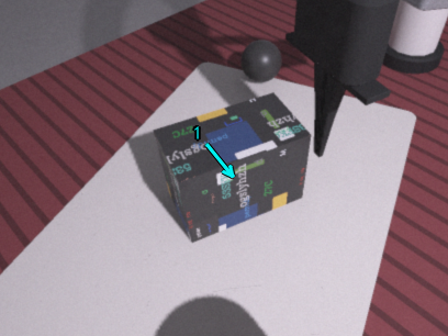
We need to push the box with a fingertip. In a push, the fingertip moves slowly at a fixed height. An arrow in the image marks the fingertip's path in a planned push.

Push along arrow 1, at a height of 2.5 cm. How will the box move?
It slides along with almost no turn.
